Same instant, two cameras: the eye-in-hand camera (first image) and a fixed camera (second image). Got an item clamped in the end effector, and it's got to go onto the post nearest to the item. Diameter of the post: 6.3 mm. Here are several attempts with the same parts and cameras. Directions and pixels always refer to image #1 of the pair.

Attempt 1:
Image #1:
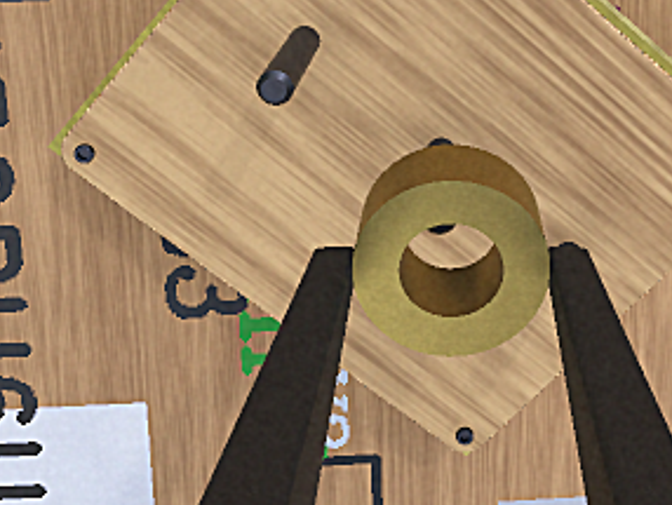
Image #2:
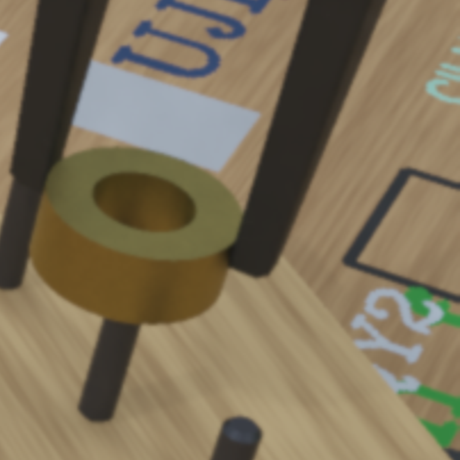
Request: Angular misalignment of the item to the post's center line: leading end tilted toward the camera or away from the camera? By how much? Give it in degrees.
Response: 0°
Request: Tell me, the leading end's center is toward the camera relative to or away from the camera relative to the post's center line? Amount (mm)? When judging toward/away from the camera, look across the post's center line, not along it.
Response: 0.0 mm
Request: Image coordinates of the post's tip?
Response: (439, 221)

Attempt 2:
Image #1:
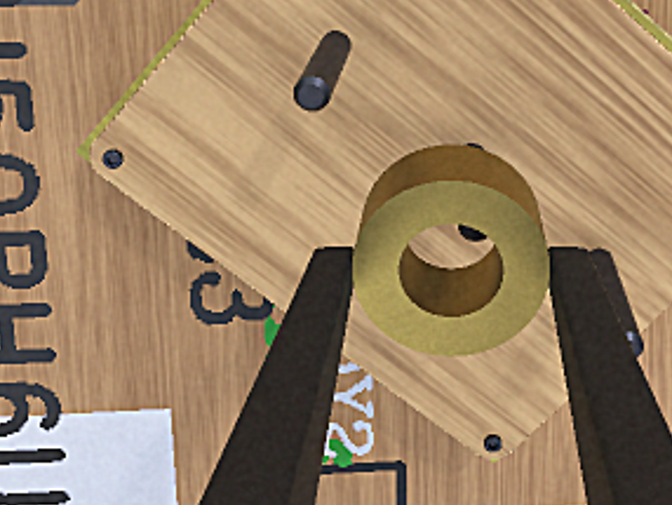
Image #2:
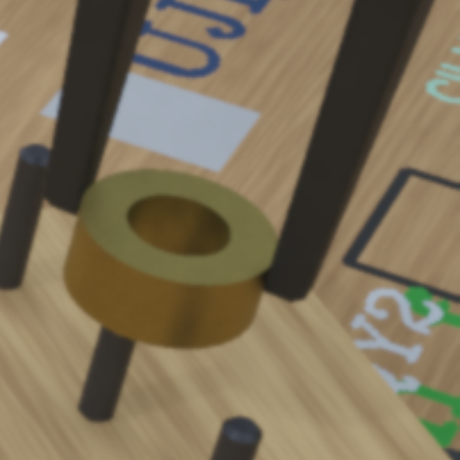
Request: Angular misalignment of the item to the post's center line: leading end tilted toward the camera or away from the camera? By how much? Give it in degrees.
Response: 0°
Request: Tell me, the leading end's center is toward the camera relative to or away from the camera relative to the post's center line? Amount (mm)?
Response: toward, 0.8 mm
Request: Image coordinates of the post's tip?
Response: (476, 229)

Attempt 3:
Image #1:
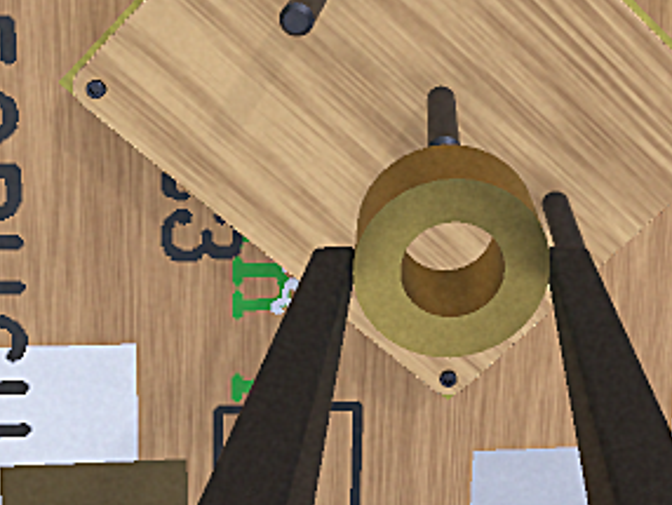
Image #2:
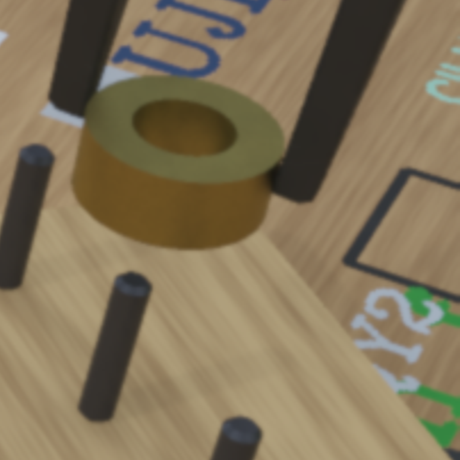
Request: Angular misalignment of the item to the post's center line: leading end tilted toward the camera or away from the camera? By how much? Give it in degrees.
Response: away, 1°
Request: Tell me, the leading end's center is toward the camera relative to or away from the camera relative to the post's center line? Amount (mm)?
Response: away, 8.1 mm
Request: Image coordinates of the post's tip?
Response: (444, 154)
